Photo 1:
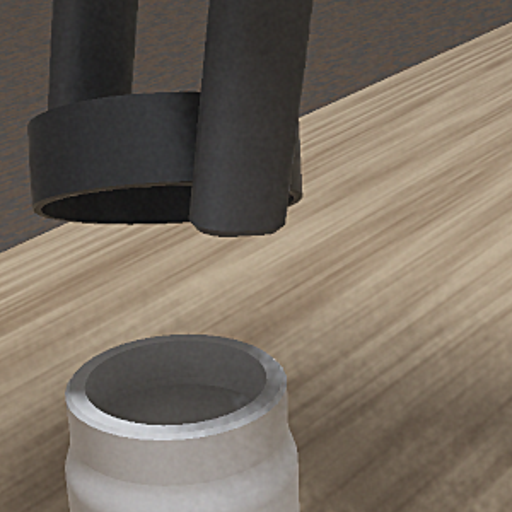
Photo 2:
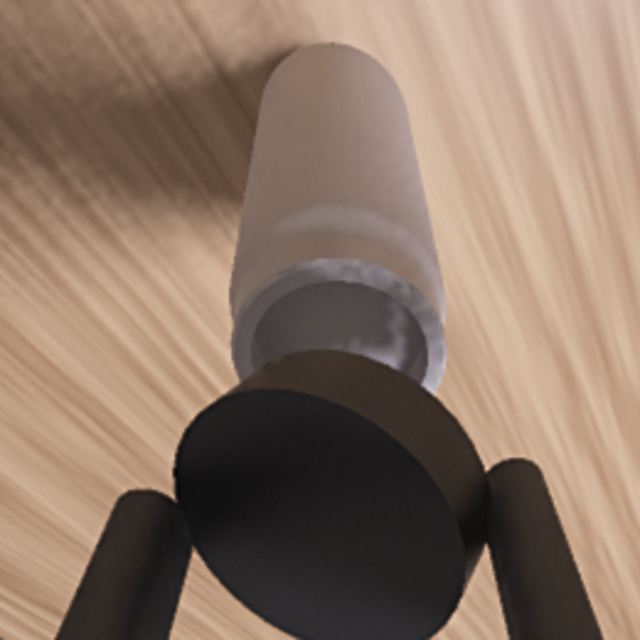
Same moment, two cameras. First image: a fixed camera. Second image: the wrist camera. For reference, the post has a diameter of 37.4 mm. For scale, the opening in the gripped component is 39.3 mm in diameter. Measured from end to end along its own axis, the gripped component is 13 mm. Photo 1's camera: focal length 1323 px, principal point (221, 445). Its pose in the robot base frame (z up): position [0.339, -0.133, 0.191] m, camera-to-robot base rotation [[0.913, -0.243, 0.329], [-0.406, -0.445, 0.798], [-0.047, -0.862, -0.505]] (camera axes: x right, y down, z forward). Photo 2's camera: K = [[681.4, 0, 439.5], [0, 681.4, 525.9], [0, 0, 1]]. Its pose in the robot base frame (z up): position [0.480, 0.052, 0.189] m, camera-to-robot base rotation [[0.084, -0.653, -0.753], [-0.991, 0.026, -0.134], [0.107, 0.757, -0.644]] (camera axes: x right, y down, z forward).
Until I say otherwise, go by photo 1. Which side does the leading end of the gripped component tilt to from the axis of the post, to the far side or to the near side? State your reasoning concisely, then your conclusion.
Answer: If it were straight, the gripped component would be seen about 70° from end-on
It's seen about 98° from end-on
Its rear end leans 98 - 70 = 28° to the far side, so its leading end points to the near side
Final answer: Near side

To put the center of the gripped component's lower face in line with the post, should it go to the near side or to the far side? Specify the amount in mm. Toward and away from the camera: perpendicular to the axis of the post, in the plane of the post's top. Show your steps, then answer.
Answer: Photo 1: leading end at (167, 206), post at (175, 380)
Photo 2: leading end at (353, 488), post at (341, 361)
Let g be the gap along the axis, d the offset away from photo 1's camera, and s the offset to the right in photo 1
s ≈ 0.8 mm
In photo 1 it looks 27.1 mm out along the axis: 0.89 g + 0.46 d = 27.1
In photo 2 it looks 1.3 mm across the axis (right is positive): -0.94 d + 0.34 s = 1.3
Solving: g = 31.0 mm, d = -1.1 mm
Final answer: 1.1 mm to the far side

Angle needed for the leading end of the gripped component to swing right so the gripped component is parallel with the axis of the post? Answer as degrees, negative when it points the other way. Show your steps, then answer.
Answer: Leading end at (167, 206)
10 mm back along its center line: (164, 141)
If it were straight, that would be at (163, 143)
The difference has a component of 1.3 px right
At about 6.51 px/mm, that's 1.3 / 6.51 = 0.2 mm
Its rear end leans asin(0.2 / 10) = 1° that way, so its leading end points left
Final answer: +1

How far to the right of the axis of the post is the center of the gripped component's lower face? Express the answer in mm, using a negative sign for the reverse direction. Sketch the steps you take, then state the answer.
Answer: Leading end at (167, 206), post at (175, 380)
Gap along the axis ≈ 31.1 mm
Pushed straight on, it lands at (180, 383)
Its miss has a component of 4.6 px right
Scale that way ≈ 5.96 px/mm
Offset = 4.6 / 5.96 = 0.8 mm
Final answer: +0.8
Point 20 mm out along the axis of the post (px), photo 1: (167, 270)
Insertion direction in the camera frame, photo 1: [0.05, 0.86, 0.50]
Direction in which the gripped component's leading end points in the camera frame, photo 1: [0.05, 1.00, 0.03]
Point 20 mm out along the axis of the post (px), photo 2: (343, 438)
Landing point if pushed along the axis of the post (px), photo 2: (348, 360)

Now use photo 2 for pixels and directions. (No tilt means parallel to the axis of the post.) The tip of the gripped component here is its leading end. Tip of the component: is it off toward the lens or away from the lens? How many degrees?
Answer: Away from the lens, 12°
